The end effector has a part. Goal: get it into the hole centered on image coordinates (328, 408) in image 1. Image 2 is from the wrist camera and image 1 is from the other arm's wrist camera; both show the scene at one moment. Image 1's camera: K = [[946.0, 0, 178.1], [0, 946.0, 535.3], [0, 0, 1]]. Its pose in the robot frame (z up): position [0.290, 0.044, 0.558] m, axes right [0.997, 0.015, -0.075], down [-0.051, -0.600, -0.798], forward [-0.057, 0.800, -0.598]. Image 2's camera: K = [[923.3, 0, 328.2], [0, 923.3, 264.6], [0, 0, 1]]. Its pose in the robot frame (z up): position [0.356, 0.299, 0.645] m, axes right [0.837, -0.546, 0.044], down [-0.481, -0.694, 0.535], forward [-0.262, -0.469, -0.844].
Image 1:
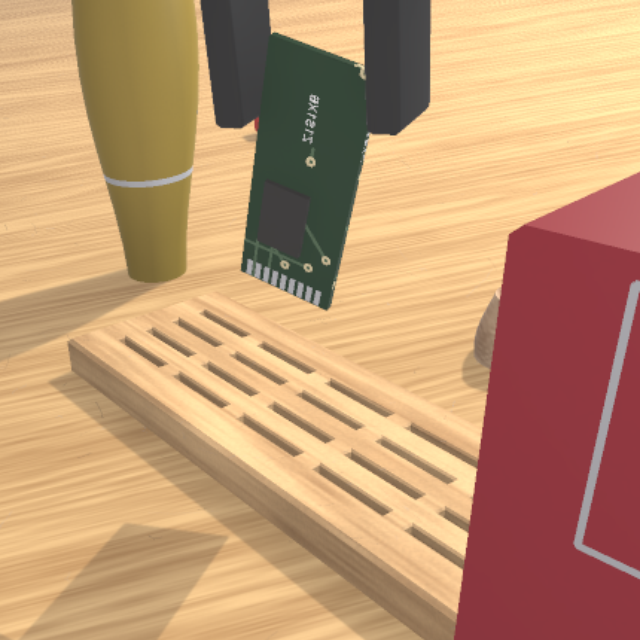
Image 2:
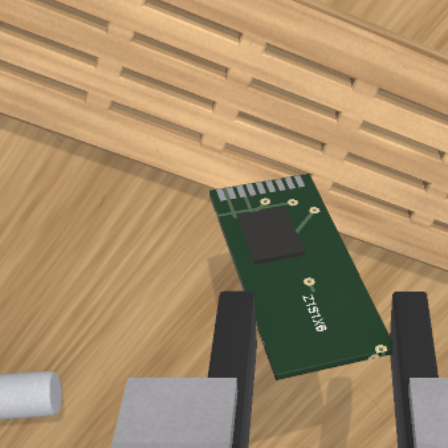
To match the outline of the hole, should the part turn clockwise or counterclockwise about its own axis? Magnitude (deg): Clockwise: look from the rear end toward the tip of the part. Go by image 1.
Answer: Clockwise, 23°

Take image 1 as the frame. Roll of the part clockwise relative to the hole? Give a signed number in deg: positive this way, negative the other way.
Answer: -23

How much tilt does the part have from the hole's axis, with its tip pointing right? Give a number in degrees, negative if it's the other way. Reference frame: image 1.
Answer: -9

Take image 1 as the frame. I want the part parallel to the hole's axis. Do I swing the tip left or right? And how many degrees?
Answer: Right, 9°

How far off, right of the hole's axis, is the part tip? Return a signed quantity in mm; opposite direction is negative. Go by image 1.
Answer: -9.4

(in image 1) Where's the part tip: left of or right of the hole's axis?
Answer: Left

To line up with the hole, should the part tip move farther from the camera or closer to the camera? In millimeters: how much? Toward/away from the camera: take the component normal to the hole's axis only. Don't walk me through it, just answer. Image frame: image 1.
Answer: Farther, 1.6 mm

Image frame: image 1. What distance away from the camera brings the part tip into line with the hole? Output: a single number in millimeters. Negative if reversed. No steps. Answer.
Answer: 1.6

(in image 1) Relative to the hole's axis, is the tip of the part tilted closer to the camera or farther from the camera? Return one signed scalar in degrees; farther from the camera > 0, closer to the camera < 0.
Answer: 17

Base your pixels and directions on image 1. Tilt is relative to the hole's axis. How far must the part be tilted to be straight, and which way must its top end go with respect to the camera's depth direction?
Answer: 17 degrees, top end away from the camera
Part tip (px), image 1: [284, 289]
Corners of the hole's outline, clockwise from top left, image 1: [295, 393], [302, 390], [363, 425], [356, 428]
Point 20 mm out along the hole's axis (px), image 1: [330, 326]
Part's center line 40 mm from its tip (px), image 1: [316, 106]
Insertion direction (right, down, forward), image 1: [0.07, 0.80, 0.60]
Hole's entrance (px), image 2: [295, 100]
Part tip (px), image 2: [259, 184]
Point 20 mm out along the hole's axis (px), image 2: [296, 137]
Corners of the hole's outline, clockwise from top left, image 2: [252, 79], [340, 113], [336, 121], [249, 87]
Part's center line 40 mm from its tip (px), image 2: [319, 324]
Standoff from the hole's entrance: 29.2 mm
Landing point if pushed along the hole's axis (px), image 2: [262, 125]
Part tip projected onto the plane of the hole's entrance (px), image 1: [285, 412]

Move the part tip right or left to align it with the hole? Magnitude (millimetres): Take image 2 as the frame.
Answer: Right, 7.4 mm

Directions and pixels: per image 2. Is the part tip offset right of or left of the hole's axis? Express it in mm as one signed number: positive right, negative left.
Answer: -7.4

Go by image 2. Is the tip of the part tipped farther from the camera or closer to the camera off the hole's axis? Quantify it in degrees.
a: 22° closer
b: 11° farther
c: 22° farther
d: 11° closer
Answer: d

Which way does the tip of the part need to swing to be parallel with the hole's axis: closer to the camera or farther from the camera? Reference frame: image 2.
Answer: Farther
